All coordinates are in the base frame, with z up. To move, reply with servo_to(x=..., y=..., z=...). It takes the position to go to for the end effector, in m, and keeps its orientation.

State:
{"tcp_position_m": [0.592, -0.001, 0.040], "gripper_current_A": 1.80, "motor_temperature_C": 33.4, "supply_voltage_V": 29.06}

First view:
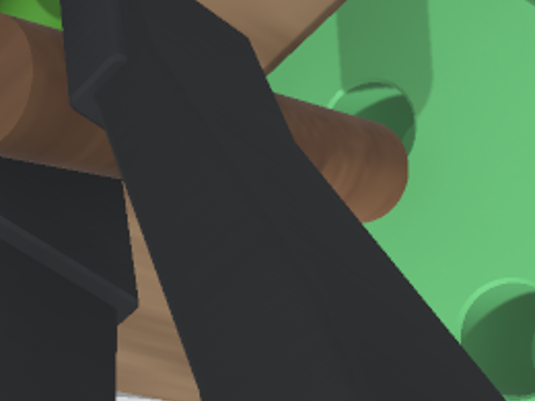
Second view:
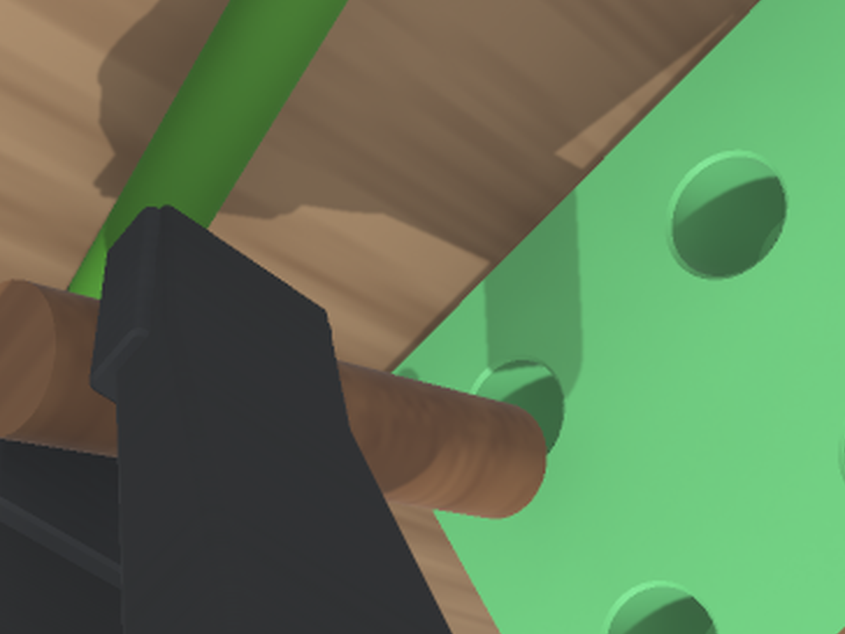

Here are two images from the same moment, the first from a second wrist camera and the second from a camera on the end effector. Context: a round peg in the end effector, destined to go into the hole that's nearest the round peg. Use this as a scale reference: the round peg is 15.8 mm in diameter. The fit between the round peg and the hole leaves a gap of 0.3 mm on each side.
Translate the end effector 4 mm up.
servo_to(x=0.592, y=-0.001, z=0.044)
